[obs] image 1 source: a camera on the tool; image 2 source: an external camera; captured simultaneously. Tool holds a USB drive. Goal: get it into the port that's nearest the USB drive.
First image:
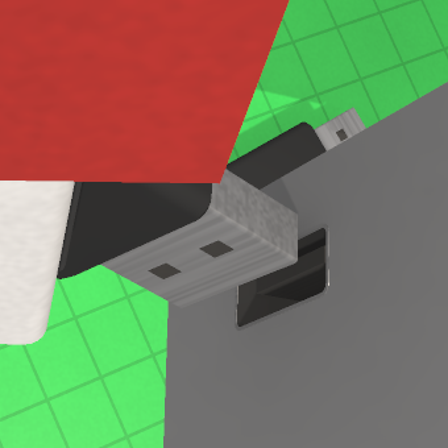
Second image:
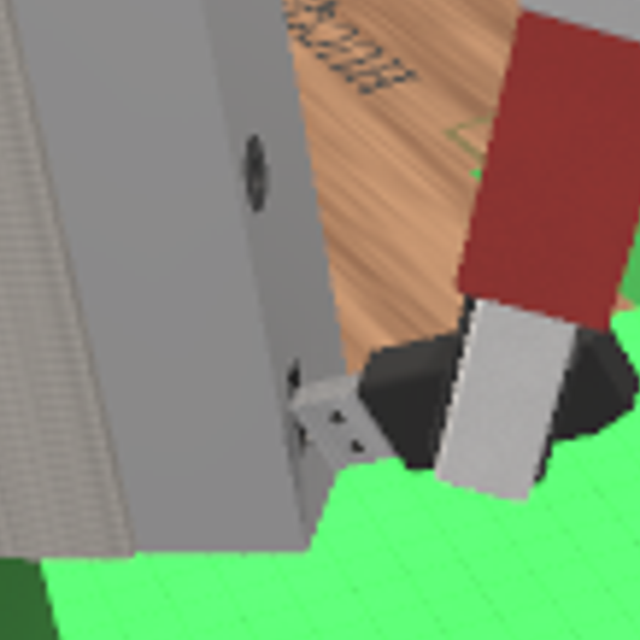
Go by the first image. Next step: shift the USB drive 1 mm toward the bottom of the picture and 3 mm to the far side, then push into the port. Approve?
Not yet. That move goes the wrong way. Tilt the USB drive's back end 14.7 degrees toward the bottom of the picture and 14.1 degrees to the far side, pivoting on its tip. Roll it 9.5 degrees clockwise, as seen from its back end. Move the USB drive 1 mm toward the bottom of the picture and 3 mm to the near side. Then guide it straight in.
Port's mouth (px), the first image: (279,279)
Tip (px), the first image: (238,263)
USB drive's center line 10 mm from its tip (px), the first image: (153,213)
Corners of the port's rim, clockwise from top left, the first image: (238,269), (326,225), (326,291), (236,328)
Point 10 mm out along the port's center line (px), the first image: (166,258)
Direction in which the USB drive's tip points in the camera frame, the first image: [0.78, 0.35, 0.52]
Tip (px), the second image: (315,429)
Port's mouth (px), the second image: (299,407)
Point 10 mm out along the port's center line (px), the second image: (371,407)
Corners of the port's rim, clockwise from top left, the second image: (295,357), (310,437), (302,457), (287,376)
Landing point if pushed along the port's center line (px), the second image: (299,429)
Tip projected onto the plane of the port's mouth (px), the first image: (263,267)
